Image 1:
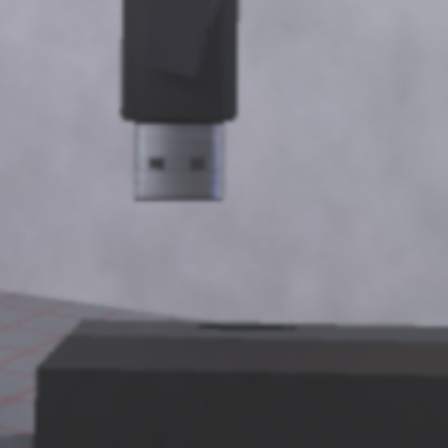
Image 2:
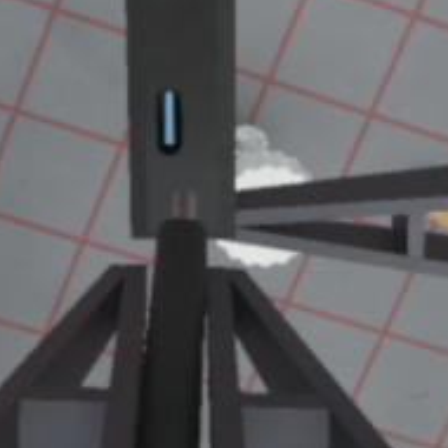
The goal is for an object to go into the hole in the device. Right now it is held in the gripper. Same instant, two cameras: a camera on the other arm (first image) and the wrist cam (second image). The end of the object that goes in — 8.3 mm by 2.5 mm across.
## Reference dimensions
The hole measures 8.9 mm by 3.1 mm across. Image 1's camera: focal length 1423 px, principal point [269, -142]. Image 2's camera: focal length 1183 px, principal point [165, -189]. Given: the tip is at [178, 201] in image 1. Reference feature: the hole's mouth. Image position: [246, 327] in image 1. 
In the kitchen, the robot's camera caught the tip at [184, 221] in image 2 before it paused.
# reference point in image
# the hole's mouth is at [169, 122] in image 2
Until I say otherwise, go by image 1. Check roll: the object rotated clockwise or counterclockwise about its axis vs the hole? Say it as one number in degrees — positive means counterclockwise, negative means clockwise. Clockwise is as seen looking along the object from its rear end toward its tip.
-2
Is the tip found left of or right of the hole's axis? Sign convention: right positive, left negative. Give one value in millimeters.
-6.4
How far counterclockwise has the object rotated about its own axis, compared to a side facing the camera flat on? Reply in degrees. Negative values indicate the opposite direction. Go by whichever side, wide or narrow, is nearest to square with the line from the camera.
-6
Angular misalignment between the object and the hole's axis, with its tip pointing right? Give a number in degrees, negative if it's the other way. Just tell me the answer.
1
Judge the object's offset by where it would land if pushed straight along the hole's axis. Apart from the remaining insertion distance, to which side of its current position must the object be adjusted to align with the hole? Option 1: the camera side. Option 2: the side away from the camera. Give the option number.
2
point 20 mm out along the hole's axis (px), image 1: [251, 99]
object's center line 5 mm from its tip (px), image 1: [178, 144]
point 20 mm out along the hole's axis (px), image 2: [164, 216]
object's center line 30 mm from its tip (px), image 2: [170, 420]
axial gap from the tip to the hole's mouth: 11.0 mm
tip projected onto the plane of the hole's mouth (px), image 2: [185, 169]
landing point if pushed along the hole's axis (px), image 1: [174, 329]
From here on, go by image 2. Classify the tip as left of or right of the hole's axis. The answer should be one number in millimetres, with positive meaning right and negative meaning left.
2.2
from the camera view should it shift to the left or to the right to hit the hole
to the left
